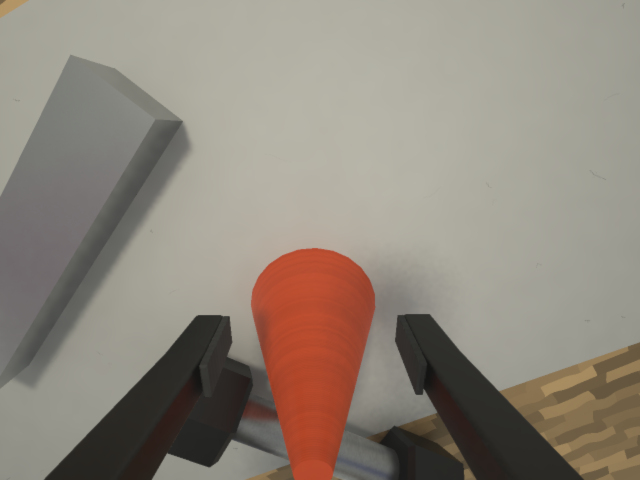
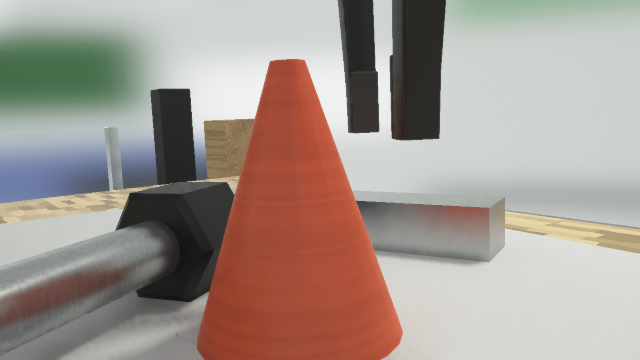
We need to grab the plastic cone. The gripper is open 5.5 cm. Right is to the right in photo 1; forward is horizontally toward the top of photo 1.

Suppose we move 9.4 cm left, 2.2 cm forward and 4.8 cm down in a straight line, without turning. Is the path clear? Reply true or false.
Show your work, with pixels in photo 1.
Path of the gripper's tip: (314, 328) to (104, 225)
Height above the table: 6.6 cm to 1.9 cm
After 9.0 cm, a finger hits the solid steel bar at (64, 249).
Answer: false
